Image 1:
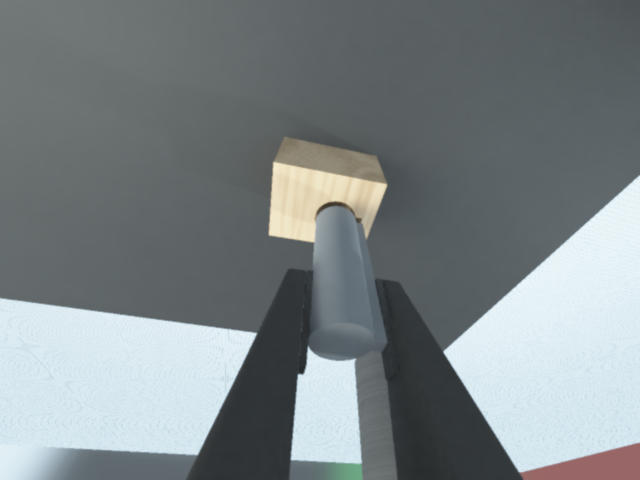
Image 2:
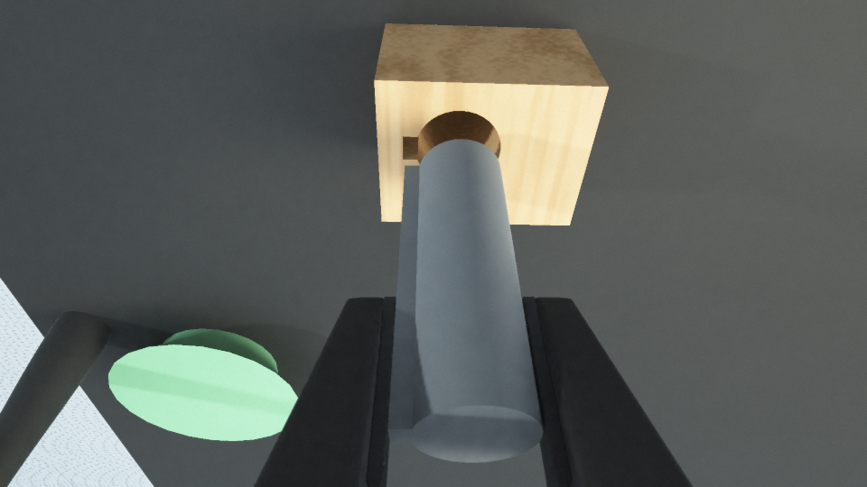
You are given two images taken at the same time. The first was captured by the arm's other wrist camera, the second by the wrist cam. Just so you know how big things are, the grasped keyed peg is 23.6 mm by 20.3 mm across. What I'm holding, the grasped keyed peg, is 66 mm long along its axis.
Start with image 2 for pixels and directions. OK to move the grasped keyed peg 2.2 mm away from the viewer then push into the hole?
Not yet. That move goes the wrong way. Tilt the grasped keyed peg's tail end 2° toward the viewer, pivoting on its tip. Shift the grasped keyed peg 2.2 mm toward the viewer. Then push it straight in.
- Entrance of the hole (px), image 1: (334, 219)
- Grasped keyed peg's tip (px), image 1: (335, 224)
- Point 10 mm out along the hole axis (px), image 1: (335, 230)
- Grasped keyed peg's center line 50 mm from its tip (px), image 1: (339, 301)
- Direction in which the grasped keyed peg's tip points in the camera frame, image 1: [-0.01, -0.61, 0.79]
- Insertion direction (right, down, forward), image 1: [0.00, -0.65, 0.76]
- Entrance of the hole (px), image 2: (458, 149)
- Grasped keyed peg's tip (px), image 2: (459, 174)
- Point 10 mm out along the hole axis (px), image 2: (459, 172)
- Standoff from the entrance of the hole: 7.7 mm
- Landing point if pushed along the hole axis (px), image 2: (458, 157)
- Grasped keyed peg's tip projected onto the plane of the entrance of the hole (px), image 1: (335, 215)
